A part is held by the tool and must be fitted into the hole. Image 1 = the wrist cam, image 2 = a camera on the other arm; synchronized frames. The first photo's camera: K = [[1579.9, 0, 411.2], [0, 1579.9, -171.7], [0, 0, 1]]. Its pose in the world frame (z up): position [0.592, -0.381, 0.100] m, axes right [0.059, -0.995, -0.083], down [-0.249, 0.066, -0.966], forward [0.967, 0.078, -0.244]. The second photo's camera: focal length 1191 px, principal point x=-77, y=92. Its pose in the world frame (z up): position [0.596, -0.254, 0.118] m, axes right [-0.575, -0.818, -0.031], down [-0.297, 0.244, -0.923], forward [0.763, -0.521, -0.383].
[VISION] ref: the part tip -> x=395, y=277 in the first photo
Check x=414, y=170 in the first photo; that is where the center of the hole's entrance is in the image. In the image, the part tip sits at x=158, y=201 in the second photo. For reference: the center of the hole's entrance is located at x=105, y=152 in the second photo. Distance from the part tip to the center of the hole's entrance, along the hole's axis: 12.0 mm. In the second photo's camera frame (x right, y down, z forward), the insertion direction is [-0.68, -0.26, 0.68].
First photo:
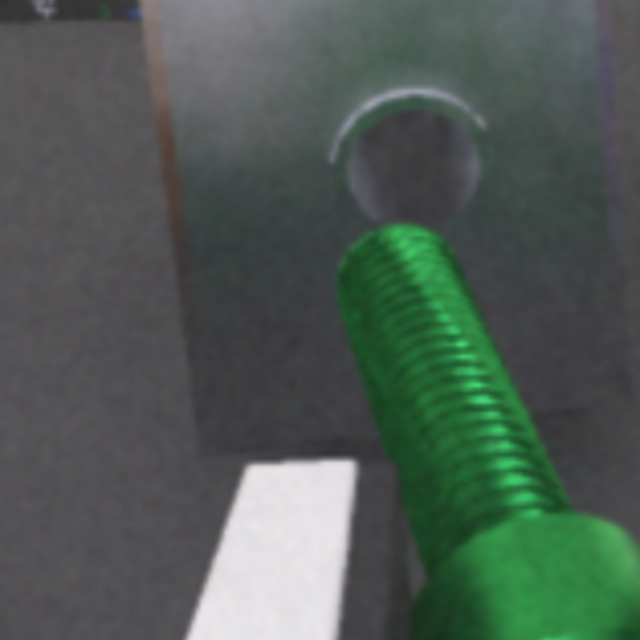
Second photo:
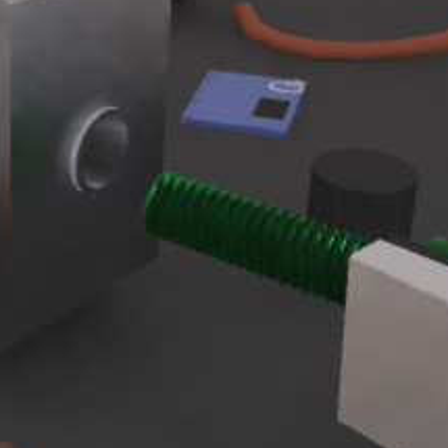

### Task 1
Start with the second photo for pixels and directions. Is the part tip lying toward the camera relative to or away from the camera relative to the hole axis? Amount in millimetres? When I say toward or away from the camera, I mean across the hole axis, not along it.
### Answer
Toward, 1 mm
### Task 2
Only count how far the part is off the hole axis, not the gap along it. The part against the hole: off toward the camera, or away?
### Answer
toward the camera
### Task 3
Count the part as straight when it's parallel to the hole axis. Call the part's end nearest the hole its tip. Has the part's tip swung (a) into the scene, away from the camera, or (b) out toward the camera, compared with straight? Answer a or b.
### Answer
b
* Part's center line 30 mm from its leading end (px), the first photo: x=499, y=542
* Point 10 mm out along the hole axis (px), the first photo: x=424, y=226
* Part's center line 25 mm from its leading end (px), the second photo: x=325, y=261
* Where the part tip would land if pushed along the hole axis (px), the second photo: x=93, y=176
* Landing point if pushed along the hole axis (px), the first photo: x=385, y=205
